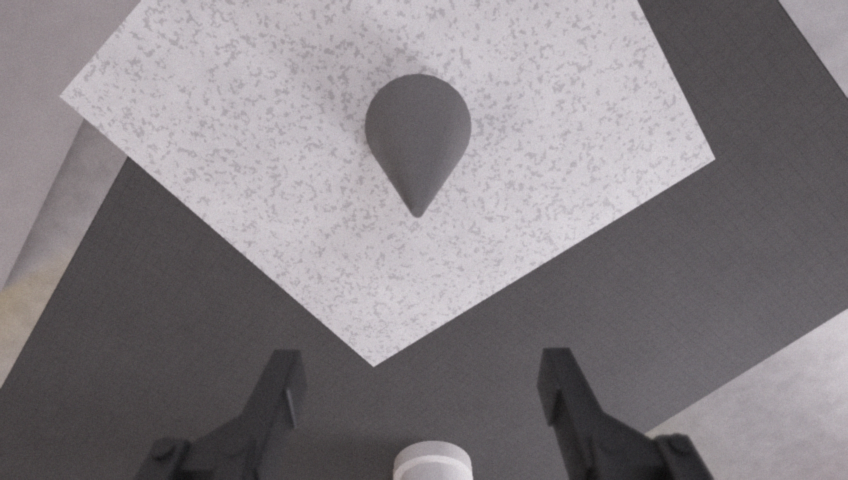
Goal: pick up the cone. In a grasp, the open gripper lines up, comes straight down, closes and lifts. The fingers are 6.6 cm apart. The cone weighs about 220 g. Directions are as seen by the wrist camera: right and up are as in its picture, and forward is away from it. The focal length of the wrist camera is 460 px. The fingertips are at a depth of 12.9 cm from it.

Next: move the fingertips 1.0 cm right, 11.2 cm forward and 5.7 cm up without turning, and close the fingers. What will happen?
It's held firmly, and lifts cleanly.

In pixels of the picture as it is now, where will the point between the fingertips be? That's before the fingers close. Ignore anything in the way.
(441, 199)

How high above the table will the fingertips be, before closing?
11.5 cm

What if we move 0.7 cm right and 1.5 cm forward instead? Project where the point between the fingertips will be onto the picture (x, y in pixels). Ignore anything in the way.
(443, 354)

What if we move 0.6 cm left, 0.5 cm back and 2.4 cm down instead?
(400, 461)

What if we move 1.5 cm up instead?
(422, 314)

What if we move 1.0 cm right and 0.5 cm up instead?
(456, 348)
